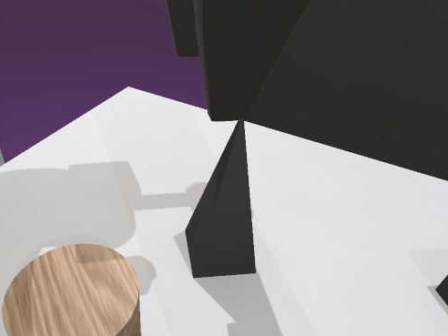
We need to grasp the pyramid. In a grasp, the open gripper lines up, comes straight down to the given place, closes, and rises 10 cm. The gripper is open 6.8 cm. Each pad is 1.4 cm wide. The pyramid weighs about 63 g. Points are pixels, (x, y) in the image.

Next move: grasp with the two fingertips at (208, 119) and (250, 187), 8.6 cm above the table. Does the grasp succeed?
Yes
